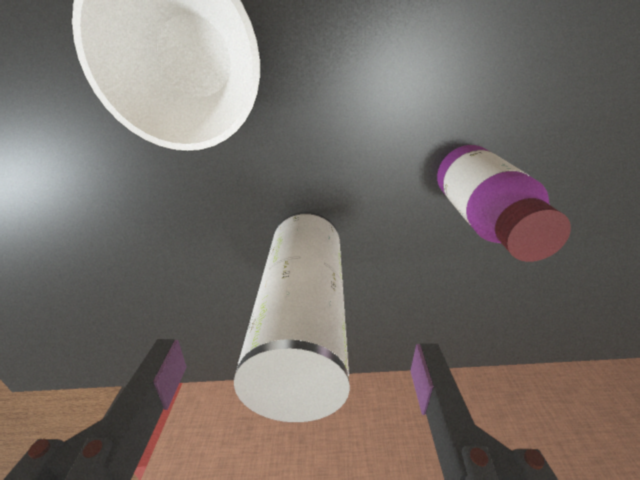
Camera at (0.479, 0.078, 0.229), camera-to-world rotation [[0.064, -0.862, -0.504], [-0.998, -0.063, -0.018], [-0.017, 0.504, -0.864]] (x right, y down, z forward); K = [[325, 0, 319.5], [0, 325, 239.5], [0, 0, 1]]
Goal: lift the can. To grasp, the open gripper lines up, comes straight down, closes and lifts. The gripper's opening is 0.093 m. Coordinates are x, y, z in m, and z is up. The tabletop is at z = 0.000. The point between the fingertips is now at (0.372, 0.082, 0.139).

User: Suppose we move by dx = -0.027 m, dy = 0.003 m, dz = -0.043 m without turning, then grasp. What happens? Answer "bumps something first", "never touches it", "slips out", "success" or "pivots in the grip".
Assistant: success
